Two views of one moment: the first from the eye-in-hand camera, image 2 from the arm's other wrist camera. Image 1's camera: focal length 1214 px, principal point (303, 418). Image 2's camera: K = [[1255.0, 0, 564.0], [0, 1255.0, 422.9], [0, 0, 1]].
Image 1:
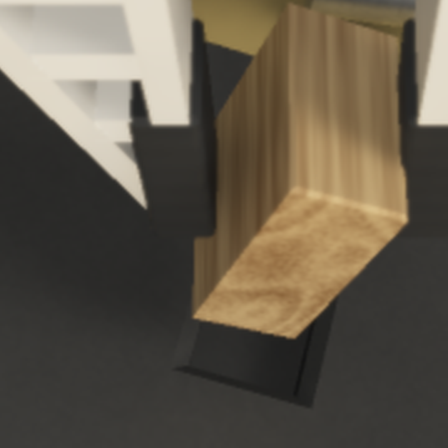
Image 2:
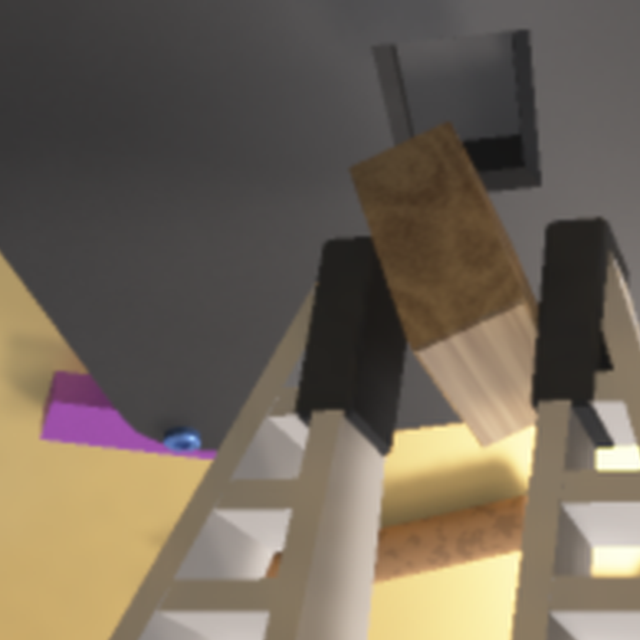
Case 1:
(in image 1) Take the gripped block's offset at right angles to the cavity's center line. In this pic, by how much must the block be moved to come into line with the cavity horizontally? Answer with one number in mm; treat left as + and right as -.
-3 mm

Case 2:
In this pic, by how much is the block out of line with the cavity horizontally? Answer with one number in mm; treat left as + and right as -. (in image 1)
+3 mm
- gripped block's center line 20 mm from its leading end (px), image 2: (501, 379)

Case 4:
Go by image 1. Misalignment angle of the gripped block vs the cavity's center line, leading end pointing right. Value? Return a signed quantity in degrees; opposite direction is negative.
-13
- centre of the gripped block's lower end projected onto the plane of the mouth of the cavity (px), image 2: (427, 131)
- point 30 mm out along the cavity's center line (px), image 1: (338, 93)
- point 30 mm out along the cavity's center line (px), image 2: (491, 412)

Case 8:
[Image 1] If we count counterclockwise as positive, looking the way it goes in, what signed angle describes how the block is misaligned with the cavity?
13°

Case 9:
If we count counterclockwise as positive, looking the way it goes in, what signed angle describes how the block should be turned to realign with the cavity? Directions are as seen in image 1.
-13°
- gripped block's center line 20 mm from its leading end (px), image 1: (347, 109)

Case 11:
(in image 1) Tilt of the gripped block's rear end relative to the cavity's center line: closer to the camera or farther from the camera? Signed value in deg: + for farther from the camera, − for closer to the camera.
5

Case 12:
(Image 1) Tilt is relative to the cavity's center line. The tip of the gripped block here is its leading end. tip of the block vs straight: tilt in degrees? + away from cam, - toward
-5°
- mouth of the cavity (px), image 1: (267, 291)
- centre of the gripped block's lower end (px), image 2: (433, 203)
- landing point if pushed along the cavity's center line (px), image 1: (230, 288)
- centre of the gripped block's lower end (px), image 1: (243, 244)
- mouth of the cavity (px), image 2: (463, 122)

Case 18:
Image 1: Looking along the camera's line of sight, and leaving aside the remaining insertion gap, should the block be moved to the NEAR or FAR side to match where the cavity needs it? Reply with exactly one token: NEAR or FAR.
FAR
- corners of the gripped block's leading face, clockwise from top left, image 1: (196, 150), (291, 175), (293, 340), (191, 319)

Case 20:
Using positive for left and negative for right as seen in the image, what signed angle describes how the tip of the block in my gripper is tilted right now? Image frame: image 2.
13°

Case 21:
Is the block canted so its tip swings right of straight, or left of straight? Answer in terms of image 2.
Left
